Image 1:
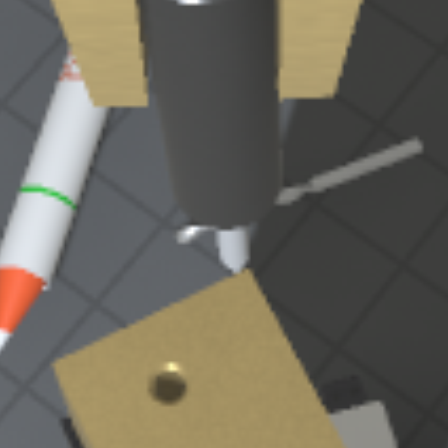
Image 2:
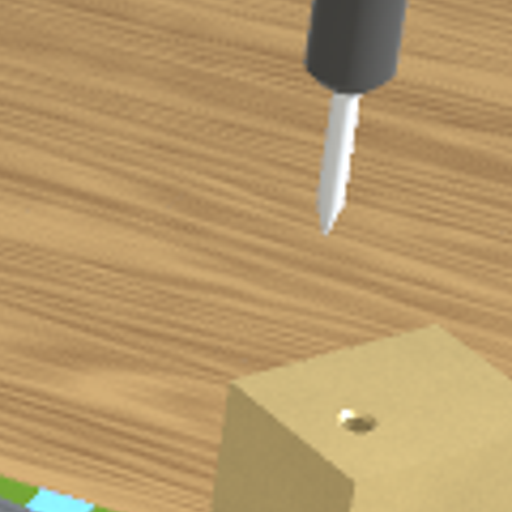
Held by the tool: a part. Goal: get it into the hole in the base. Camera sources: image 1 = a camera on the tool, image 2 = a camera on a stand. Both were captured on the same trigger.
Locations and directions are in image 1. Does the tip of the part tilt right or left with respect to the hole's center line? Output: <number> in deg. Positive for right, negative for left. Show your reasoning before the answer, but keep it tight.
Tip at [236, 270]
50 mm back along its center line: [212, 47]
If it were straight, that would be at [222, 54]
The difference has a component of 8.2 px left
At about 11.82 px/mm, that's 8.2 / 11.82 = 0.7 mm
Its top leans asin(0.7 / 50) = 1° that way, so its tip points right
=> +1
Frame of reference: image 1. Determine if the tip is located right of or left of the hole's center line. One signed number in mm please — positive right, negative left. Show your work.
Tip at [236, 270], hole at [168, 384]
Gap along the axis ≈ 22.0 mm
Pushed straight in, it lands at [241, 338]
Its miss has a component of 77.3 px right
Scale that way ≈ 8.45 px/mm
Offset = 77.3 / 8.45 = 9.1 mm
=> +9.1
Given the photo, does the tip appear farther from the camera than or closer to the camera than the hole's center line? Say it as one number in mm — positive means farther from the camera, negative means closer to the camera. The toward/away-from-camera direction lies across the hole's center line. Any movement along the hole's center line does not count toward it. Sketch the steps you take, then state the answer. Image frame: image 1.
Image 1: tip at [236, 270], hole at [168, 384]
Image 2: tip at [325, 235], hole at [357, 421]
Let g be the gap along the axis, d the offset away from image 1's camera, and s the offset to the right in image 1
s ≈ 9.1 mm
In image 1 it looks 10.6 mm out along the axis: 0.31 g + 0.95 d - 0.06 s = 10.6
In image 2 it looks 22.3 mm out along the axis: 0.85 g - 0.19 d + 0.49 s = 22.3
Solving: g = 22.0 mm, d = 4.6 mm
=> +4.6
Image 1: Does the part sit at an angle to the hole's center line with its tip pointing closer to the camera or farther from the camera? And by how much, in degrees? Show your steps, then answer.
If it were straight, the part would be seen about 21° from end-on
It's seen about 22° from end-on
Its top leans 22 - 21 = 1° farther from the camera, so its tip points closer to the camera
=> Closer, 1°
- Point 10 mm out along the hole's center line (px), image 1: [163, 356]
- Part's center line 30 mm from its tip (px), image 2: [356, 22]
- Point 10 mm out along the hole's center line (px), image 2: [368, 354]
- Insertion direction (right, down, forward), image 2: [0.01, 0.82, 0.58]
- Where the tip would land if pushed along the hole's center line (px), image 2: [301, 385]
